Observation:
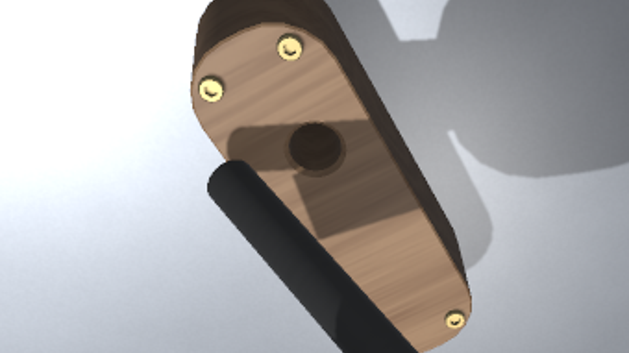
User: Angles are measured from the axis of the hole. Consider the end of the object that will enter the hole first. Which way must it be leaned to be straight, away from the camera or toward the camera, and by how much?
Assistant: Away from the camera, 8°
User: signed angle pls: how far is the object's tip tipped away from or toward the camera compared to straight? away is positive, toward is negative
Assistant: -8°
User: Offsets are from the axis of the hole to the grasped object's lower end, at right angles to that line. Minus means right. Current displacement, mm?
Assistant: 14.3 mm
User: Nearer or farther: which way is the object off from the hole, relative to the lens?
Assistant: Farther
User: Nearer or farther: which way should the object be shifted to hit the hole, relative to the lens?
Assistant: Nearer
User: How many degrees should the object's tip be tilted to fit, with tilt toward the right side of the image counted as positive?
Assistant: 30°
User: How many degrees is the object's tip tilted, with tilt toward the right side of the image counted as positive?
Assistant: -30°
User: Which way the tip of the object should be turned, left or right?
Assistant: It should be turned to the right.
